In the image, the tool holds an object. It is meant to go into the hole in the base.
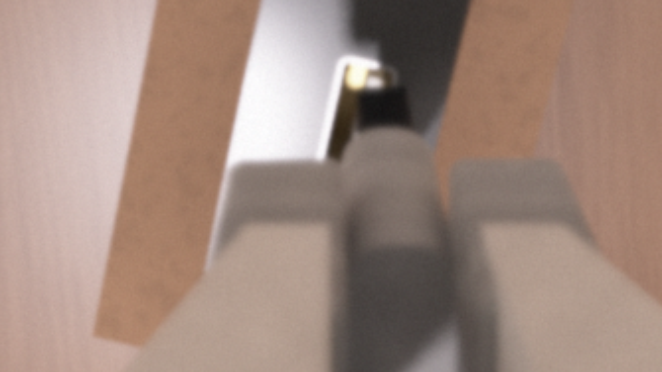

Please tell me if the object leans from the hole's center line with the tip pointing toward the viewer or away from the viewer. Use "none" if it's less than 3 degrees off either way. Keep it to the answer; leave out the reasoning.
none
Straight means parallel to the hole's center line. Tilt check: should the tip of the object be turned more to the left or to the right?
right
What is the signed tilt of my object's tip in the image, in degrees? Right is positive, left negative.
-3.8°
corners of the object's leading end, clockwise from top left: (356, 84), (406, 84), (405, 210), (355, 210)
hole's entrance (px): (355, 125)
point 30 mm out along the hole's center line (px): (336, 295)
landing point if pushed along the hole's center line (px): (383, 113)
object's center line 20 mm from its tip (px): (392, 263)
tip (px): (381, 148)
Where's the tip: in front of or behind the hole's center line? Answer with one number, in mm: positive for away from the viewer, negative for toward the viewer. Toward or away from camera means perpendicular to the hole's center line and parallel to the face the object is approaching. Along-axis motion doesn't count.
-1.5
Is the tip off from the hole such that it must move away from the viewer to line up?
yes
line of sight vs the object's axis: 24.2 degrees
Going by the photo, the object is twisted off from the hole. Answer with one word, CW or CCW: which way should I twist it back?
CW
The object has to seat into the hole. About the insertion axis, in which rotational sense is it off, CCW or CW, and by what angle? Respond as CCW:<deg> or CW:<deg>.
CCW:12.1
